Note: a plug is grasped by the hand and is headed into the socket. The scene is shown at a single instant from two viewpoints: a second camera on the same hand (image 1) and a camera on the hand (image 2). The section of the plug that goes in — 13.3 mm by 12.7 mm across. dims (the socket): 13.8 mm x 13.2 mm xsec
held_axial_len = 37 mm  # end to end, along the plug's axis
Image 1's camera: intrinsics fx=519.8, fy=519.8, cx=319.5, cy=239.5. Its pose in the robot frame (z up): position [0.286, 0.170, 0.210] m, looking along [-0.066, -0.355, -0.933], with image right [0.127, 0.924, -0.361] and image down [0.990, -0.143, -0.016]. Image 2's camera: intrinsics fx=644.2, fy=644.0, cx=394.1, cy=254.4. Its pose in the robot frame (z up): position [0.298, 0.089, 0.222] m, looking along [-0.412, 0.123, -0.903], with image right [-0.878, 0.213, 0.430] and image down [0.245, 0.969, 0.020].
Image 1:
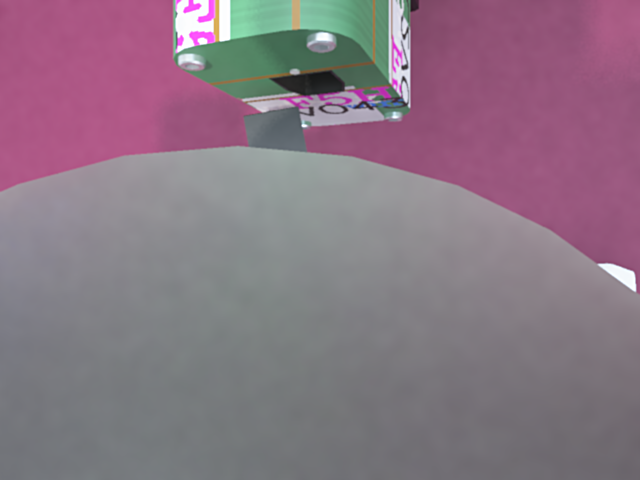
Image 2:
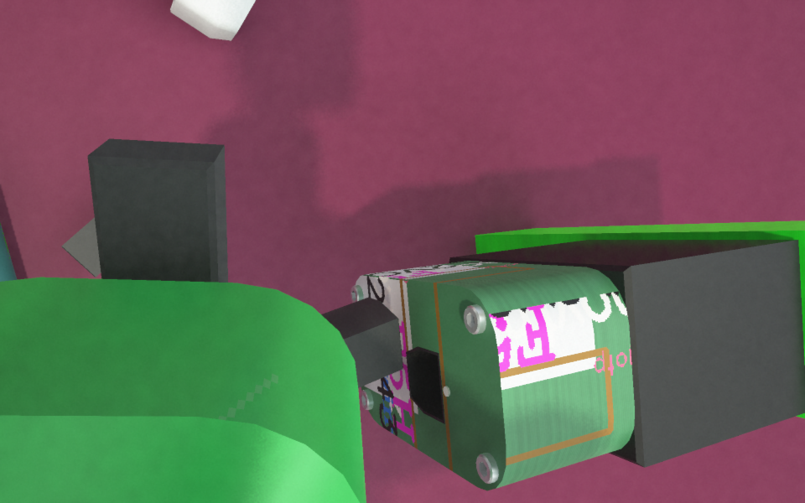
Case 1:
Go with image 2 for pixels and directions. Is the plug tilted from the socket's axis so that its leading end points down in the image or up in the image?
Up
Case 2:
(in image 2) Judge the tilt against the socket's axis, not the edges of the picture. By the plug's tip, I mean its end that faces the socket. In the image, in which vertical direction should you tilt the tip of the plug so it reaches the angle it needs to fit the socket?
Down
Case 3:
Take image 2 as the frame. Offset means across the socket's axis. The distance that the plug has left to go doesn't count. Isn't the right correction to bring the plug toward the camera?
Yes
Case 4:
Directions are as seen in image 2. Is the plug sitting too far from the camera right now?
Yes
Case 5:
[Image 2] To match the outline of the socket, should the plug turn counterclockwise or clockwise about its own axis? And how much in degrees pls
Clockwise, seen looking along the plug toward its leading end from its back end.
Counterclockwise, 22°
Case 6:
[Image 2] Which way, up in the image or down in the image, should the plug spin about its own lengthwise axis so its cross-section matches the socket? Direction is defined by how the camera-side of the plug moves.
Up
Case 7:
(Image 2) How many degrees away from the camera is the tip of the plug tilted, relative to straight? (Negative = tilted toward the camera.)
-3°
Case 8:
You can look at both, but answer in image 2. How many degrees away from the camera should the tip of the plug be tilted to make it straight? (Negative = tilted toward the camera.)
3°
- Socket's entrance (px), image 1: (312, 84)
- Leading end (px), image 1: (273, 119)
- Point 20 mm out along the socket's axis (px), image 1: (312, 173)
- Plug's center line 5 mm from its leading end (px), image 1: (276, 139)
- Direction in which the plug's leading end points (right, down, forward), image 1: [-0.18, -0.98, 0.07]
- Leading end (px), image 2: (385, 328)
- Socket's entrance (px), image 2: (424, 381)
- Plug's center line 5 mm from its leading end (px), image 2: (364, 336)
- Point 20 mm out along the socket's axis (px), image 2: (334, 401)
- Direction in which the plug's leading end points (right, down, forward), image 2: [0.87, -0.30, 0.39]
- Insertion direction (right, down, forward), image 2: [0.90, -0.11, 0.43]
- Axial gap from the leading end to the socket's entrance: 5.9 mm
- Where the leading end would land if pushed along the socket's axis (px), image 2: (410, 324)
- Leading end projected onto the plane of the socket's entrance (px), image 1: (273, 95)
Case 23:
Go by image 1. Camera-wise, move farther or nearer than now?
Nearer
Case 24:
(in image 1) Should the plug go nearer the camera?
Yes
